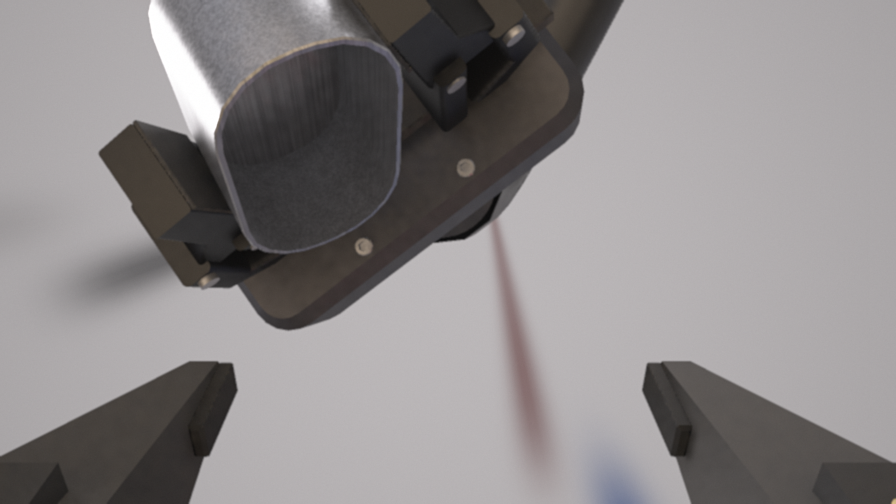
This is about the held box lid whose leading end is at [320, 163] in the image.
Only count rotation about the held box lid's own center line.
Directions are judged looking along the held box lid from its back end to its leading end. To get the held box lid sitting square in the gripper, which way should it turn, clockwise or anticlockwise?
clockwise
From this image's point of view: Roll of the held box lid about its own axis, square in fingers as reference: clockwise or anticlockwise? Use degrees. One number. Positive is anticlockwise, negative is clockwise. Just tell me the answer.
-30
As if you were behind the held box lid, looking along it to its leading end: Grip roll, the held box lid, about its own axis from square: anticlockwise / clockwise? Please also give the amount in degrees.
anticlockwise, 30°
